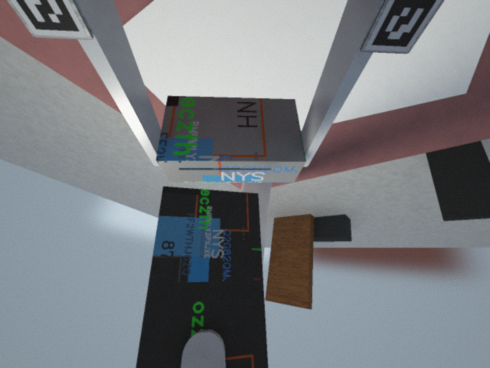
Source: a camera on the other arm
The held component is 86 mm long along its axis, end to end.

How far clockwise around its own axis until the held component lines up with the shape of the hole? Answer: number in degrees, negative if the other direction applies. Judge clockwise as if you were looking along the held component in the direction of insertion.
-11

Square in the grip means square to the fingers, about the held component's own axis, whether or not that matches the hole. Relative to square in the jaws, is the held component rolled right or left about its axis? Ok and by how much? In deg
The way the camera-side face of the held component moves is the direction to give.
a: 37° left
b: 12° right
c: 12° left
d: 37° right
b

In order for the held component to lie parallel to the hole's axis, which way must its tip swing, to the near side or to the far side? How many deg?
far side, 1°

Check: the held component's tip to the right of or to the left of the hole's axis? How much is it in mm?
left, 7 mm

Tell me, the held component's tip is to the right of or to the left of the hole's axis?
left

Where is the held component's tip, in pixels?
(213, 190)

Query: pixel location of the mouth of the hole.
(226, 169)

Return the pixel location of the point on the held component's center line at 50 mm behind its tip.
(209, 286)

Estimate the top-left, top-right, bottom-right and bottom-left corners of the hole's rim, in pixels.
(180, 168), (270, 168), (270, 170), (180, 169)

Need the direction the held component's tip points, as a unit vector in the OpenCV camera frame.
[-0.03, -0.91, 0.42]

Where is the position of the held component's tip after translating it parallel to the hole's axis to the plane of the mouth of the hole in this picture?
(214, 169)
